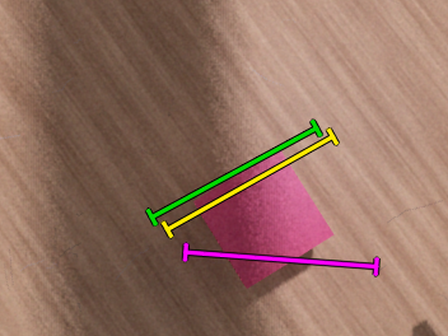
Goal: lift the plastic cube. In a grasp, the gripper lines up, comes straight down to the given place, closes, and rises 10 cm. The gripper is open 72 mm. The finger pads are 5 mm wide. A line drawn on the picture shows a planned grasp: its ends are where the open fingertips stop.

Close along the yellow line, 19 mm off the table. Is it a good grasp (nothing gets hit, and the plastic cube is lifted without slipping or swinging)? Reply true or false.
true
